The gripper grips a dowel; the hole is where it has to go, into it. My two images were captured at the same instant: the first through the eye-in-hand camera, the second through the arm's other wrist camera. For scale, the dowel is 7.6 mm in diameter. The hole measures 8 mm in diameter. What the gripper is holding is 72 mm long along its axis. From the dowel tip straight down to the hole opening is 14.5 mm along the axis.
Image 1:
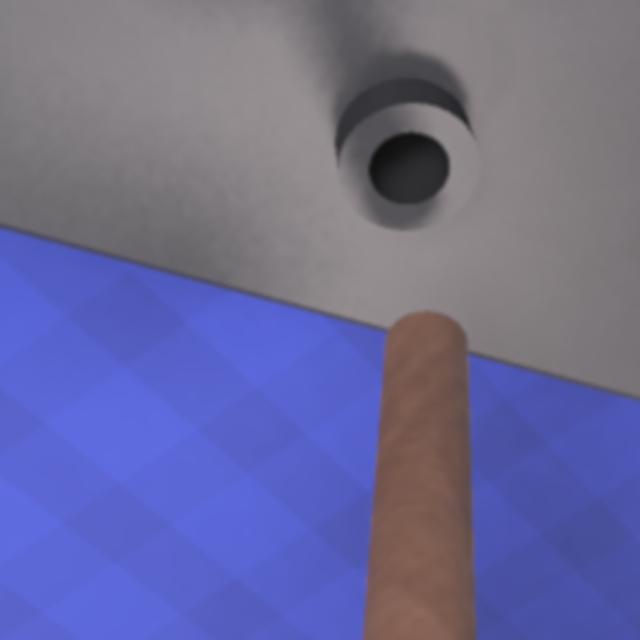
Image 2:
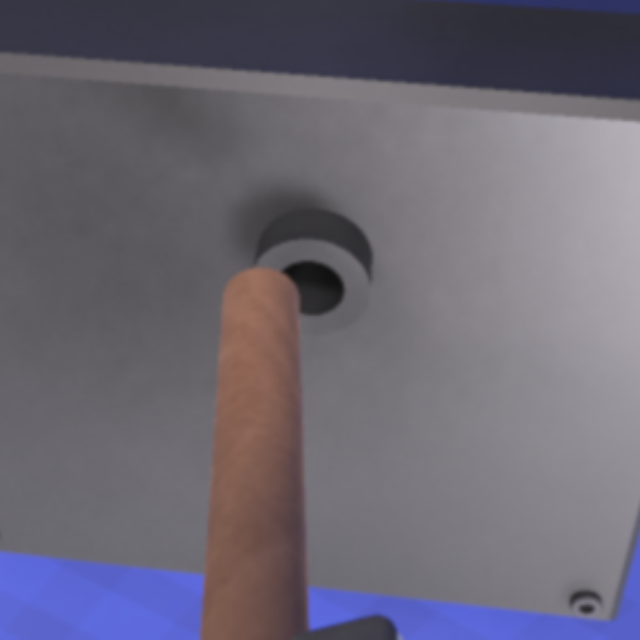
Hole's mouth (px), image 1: [409, 168]
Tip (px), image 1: [426, 345]
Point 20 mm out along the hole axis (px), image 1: [433, 280]
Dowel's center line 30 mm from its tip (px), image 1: [419, 606]
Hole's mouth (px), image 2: [310, 288]
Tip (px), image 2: [260, 299]
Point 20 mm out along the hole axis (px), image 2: [292, 415]
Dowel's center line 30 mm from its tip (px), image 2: [256, 541]
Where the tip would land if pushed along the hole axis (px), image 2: [277, 215]
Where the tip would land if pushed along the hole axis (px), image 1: [410, 261]
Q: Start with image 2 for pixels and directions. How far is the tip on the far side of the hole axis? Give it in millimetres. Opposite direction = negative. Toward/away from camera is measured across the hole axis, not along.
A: -9.2
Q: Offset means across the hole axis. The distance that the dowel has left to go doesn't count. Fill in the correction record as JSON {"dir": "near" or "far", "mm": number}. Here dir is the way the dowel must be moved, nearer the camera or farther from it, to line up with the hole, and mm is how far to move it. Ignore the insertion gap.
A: {"dir": "far", "mm": 9.2}
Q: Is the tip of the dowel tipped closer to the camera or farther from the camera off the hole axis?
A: Farther
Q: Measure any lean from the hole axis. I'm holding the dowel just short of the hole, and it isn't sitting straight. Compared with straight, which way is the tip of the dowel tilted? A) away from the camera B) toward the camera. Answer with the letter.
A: A
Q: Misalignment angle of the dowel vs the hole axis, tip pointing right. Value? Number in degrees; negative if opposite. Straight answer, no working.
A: -6
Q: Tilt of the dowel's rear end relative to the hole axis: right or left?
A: Right
